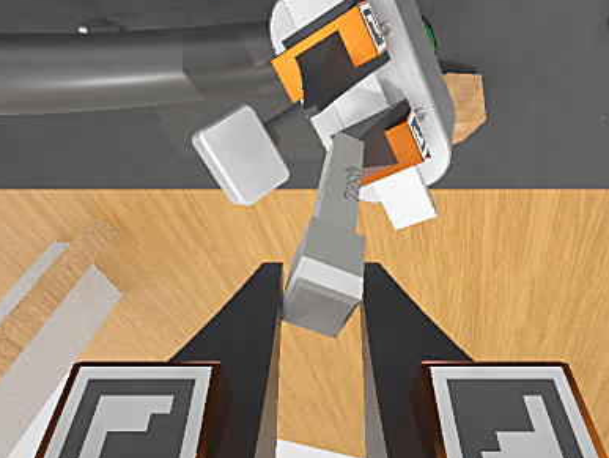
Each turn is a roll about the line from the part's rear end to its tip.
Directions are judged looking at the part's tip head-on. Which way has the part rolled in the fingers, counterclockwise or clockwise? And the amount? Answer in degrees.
21° counterclockwise
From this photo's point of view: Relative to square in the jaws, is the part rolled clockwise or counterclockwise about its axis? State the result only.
clockwise
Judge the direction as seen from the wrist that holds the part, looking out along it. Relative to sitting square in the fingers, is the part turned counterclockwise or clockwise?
clockwise
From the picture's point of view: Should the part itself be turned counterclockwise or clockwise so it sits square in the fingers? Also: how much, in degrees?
21° counterclockwise
